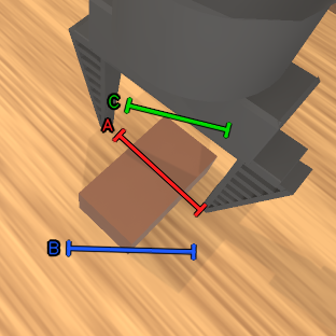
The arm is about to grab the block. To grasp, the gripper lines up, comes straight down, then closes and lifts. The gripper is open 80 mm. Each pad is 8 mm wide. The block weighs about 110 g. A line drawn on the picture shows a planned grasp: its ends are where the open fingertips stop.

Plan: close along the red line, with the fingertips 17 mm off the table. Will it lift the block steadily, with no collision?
Yes.
